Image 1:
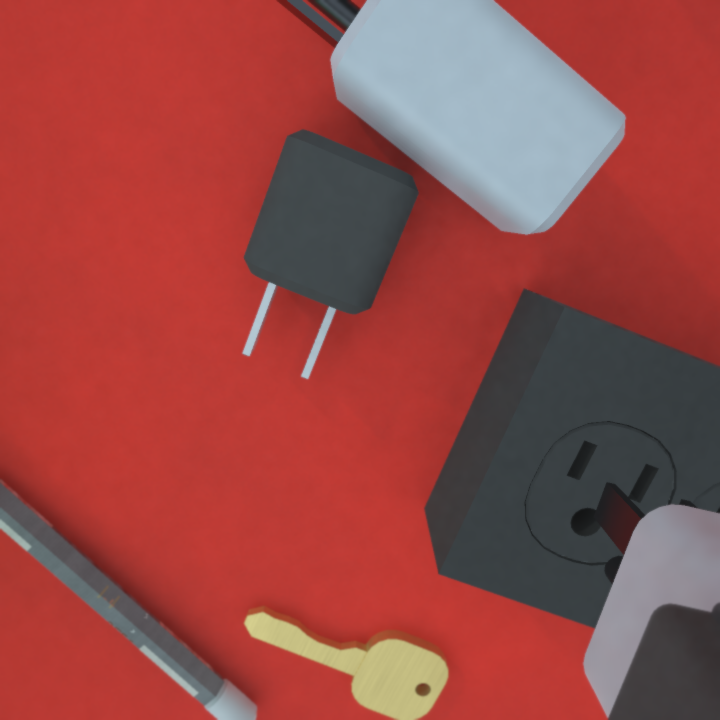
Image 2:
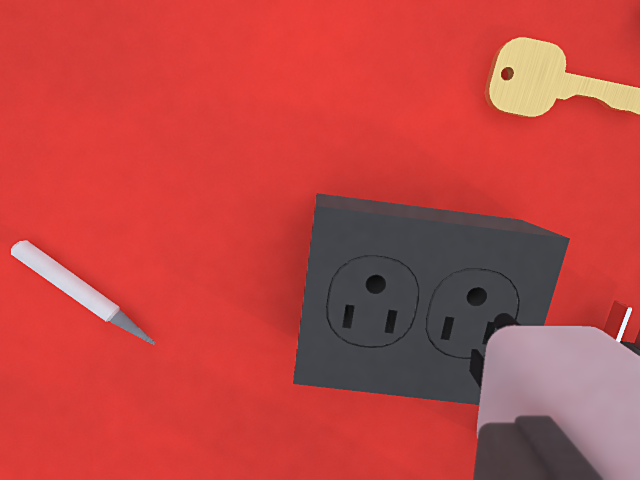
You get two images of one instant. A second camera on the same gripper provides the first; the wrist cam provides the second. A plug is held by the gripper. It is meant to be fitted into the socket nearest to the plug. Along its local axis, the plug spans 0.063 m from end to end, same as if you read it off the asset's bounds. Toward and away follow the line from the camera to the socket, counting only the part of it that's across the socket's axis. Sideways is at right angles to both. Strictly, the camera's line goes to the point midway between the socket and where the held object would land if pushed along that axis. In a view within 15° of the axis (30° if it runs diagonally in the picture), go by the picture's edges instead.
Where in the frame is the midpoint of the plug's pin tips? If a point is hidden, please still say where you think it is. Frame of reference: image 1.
[629, 535]
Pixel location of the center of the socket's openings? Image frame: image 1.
[600, 495]
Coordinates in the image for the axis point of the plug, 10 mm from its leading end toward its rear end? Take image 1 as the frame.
[660, 571]
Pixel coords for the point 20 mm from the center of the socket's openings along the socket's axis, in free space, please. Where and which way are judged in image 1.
[649, 554]
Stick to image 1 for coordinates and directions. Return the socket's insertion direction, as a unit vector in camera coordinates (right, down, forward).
[0.00, -0.24, 0.97]
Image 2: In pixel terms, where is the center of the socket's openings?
[472, 315]
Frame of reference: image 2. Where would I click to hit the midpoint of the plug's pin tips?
[499, 341]
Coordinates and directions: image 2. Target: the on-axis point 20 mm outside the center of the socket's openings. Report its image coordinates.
[503, 351]
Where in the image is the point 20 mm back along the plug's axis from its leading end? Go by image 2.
[542, 390]
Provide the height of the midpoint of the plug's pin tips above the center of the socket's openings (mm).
15.2 mm
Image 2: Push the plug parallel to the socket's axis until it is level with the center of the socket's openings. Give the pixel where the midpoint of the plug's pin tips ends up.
[476, 315]
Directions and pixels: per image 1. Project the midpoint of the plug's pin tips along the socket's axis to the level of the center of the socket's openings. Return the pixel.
[594, 493]
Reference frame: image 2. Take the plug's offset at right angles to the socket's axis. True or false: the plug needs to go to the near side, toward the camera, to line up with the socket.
True
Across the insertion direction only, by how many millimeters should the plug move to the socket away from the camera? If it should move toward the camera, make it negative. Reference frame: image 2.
-0.9 mm
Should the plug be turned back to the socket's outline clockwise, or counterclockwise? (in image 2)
clockwise
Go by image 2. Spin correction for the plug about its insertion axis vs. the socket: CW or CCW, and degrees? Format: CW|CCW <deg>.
CW 7
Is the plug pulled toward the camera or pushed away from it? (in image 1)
pulled
